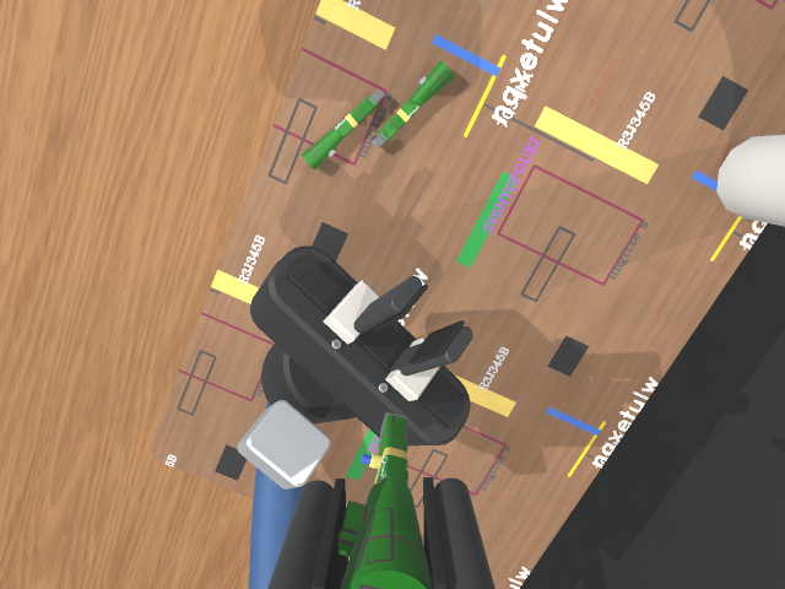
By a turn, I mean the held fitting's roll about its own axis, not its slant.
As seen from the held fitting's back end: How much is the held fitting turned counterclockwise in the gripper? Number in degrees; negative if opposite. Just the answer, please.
-17
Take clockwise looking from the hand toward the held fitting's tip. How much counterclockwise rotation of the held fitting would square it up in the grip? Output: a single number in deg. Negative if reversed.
+17
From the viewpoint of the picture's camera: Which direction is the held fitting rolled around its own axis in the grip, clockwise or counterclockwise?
Clockwise
